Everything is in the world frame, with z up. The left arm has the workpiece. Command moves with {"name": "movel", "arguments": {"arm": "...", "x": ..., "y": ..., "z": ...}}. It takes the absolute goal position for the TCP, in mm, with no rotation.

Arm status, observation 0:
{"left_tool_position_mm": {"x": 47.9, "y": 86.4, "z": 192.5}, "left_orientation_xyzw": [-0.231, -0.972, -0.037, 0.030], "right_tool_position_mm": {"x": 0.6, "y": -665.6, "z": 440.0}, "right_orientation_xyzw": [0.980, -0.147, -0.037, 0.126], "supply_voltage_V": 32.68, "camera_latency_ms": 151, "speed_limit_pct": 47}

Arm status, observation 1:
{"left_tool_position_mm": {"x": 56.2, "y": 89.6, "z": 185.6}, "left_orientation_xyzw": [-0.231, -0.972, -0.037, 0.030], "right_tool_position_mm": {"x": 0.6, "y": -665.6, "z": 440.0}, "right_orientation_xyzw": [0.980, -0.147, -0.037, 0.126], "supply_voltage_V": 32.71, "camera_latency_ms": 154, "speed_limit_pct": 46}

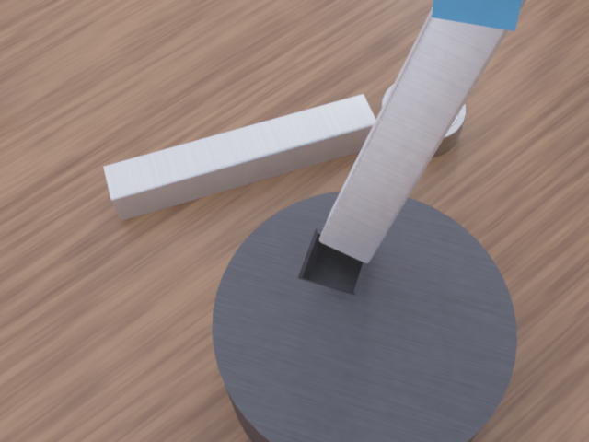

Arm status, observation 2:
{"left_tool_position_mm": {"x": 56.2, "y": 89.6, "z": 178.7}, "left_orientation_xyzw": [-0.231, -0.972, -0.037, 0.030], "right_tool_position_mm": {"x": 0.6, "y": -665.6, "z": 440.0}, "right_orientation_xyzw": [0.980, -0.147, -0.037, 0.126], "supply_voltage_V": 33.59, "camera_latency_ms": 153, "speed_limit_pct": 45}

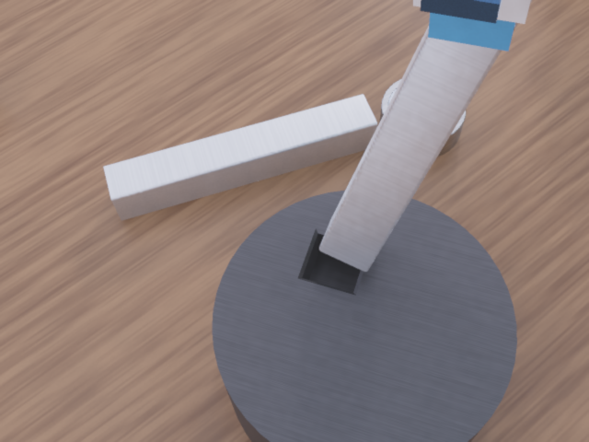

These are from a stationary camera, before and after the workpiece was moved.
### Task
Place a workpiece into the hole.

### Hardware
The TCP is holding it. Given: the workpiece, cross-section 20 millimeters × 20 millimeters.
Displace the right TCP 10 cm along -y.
{"name": "movel", "arguments": {"arm": "right", "x": 0.6, "y": -765.6, "z": 440.0}}
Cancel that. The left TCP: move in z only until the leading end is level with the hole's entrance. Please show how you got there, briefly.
Now at {"x": 56.2, "y": 89.6, "z": 178.7}
Move by {"x": 0.0, "y": 0.0, "z": -6.5}
x: 56.2 + 0.0 = 56.2
y: 89.6 + 0.0 = 89.6
z: 178.7 - 6.5 = 172.2
So: {"name": "movel", "arguments": {"arm": "left", "x": 56.2, "y": 89.6, "z": 172.2}}
